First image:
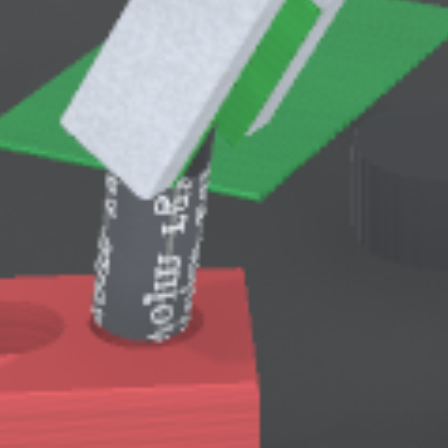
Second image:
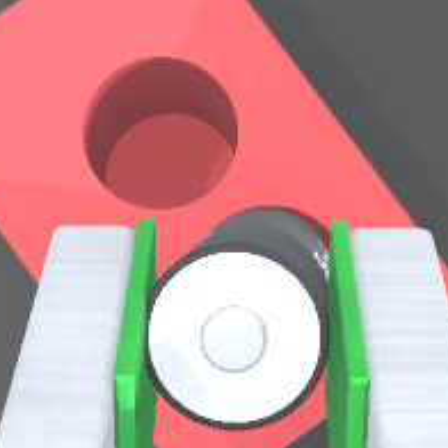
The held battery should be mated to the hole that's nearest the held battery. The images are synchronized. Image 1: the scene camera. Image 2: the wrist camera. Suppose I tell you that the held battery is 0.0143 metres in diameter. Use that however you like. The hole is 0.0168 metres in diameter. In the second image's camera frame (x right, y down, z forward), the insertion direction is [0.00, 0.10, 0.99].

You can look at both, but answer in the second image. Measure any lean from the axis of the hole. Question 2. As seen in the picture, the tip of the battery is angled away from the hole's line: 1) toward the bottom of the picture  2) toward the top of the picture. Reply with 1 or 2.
2
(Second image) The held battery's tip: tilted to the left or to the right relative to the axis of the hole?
Right
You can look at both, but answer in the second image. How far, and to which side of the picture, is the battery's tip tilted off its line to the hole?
3° to the right
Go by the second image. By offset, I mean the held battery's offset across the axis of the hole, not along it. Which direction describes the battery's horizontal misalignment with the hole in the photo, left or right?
Left
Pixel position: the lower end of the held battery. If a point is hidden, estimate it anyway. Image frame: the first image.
(140, 313)
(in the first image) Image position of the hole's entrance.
(146, 321)
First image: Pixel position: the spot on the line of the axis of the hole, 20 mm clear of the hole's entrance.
(143, 196)
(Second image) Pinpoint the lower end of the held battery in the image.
(264, 276)
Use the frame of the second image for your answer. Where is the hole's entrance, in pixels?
(271, 282)
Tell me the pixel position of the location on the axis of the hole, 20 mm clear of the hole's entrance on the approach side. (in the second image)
(275, 261)
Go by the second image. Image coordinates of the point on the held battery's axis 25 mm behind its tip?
(252, 301)
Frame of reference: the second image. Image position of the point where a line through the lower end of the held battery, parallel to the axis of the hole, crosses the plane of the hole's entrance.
(264, 277)
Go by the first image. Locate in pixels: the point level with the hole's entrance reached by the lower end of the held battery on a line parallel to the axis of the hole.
(140, 322)
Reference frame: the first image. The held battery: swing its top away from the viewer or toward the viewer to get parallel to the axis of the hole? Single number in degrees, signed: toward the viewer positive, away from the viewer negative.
-9
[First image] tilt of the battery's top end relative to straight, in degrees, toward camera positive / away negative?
+9°
